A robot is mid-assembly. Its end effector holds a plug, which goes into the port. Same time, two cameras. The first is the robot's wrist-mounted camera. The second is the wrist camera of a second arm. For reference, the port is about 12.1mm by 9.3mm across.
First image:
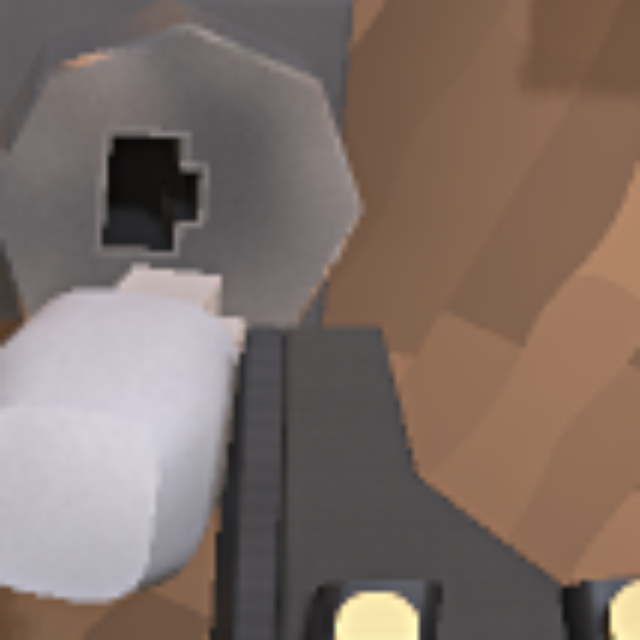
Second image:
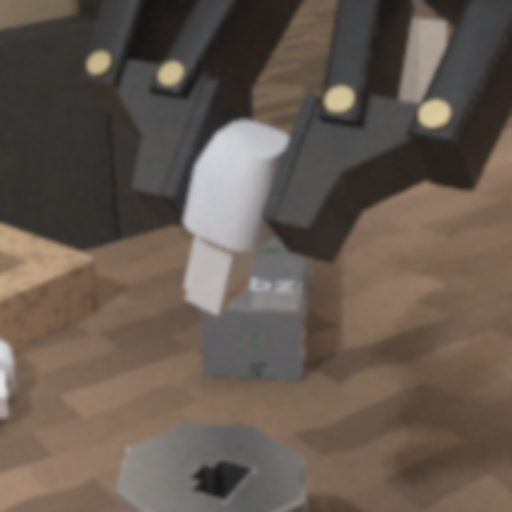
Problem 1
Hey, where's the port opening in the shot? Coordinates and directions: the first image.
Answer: [141, 193]
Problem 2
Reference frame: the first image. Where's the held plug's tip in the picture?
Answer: [171, 339]
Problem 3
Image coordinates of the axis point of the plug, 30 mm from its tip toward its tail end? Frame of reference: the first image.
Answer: [69, 492]
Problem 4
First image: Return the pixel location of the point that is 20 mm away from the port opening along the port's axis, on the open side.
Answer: [155, 255]
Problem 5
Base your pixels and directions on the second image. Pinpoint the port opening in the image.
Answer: [222, 479]
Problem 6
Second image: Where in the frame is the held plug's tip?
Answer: [216, 295]
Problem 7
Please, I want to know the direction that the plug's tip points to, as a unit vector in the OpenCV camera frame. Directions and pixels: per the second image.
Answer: [-0.10, 0.86, 0.50]
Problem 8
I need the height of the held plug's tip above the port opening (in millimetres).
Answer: 38.8 mm
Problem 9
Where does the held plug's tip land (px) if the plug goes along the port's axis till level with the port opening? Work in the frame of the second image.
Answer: [224, 477]
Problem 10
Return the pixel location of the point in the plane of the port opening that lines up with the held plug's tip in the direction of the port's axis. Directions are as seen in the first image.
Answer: [141, 200]
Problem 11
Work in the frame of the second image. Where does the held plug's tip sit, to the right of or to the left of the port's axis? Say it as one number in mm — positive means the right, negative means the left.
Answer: 0.4
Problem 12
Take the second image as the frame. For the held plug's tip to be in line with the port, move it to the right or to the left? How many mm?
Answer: left, 0.4 mm
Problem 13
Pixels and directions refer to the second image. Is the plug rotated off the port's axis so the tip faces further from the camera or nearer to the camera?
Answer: further
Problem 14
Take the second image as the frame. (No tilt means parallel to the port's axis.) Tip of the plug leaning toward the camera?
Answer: No
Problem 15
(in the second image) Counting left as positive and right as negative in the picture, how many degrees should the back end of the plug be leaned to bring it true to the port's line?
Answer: 13°
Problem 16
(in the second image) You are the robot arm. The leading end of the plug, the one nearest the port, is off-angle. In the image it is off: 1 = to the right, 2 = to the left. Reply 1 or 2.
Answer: 2
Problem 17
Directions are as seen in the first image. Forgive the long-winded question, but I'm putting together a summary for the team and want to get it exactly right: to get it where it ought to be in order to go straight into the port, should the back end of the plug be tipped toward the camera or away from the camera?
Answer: Away
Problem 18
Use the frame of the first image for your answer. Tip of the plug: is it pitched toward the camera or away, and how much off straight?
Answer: Away, 6°
